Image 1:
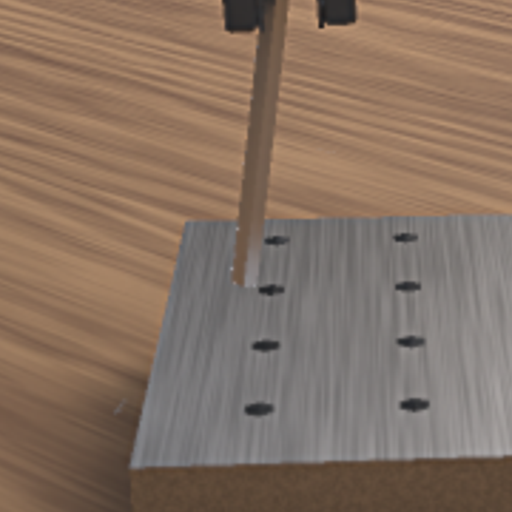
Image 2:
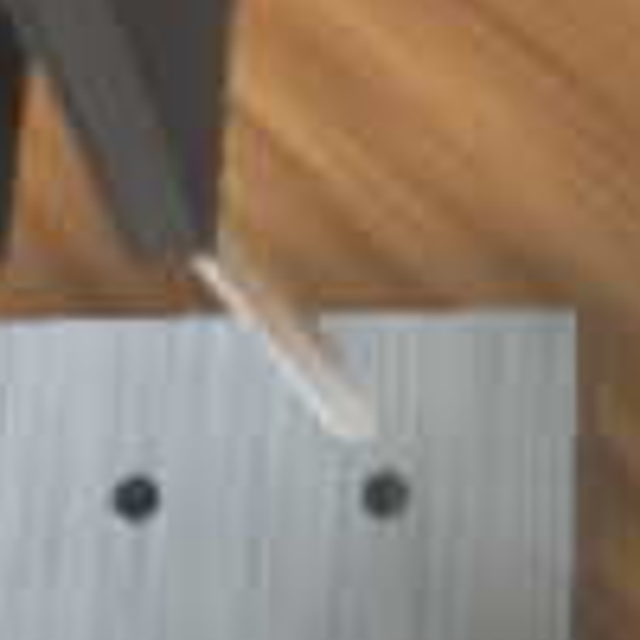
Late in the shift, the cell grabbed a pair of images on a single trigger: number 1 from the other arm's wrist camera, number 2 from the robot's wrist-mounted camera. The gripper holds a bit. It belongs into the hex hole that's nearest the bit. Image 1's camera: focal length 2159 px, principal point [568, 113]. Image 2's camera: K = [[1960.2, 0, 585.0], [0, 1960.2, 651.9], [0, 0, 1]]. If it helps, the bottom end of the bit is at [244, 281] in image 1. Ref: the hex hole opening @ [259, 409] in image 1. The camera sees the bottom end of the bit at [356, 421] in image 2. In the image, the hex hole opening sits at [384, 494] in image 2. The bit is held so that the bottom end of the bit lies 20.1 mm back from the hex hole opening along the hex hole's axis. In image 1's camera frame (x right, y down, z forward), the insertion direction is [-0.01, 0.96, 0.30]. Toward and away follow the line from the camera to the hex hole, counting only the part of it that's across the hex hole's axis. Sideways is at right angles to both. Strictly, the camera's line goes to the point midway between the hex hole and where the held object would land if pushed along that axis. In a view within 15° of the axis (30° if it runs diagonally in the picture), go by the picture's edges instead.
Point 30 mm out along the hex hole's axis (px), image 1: [252, 221]
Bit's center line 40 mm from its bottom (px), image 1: [272, 25]
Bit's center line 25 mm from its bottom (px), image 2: [238, 267]
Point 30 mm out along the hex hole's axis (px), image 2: [311, 357]
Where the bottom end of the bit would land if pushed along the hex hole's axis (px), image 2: [401, 506]
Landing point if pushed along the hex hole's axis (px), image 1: [248, 406]
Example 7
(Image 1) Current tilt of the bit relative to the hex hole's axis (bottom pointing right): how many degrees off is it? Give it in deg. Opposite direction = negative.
-8
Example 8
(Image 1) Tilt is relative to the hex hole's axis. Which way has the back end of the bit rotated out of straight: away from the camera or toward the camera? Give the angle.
Toward the camera, 4°
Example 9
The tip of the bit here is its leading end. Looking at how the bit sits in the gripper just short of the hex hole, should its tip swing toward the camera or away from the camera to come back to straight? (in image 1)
Its tip should swing 4° toward the camera.
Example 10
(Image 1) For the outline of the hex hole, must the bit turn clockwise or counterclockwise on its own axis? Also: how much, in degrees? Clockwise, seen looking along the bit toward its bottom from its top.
Hard to tell from this view: somewhere between 26 degrees clockwise and 8 degrees counterclockwise. A closer look or another angle would help.
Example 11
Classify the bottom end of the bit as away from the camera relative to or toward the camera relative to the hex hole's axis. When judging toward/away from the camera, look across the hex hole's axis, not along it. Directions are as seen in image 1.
Away
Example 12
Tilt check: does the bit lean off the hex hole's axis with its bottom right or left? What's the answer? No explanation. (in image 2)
Right
